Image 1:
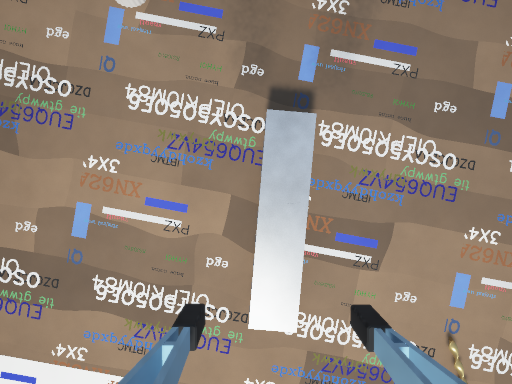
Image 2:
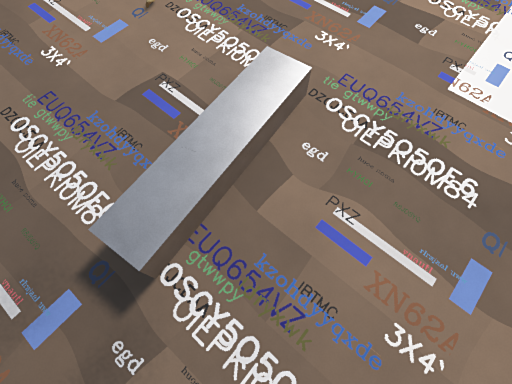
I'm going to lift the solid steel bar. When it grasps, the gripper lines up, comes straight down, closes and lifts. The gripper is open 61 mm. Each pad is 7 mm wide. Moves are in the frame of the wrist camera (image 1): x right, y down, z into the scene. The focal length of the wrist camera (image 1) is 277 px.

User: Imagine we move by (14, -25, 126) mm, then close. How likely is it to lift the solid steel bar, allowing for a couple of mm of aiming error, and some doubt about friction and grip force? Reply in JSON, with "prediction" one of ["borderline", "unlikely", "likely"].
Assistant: {"prediction": "unlikely"}
